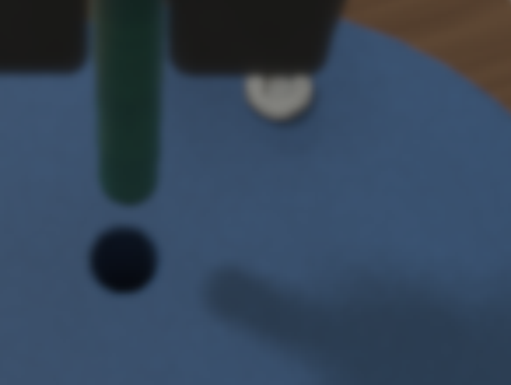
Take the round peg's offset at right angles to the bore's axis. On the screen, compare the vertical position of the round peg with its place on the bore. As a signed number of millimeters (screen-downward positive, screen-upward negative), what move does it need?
+1.2 mm

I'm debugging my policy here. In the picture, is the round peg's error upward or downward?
Upward
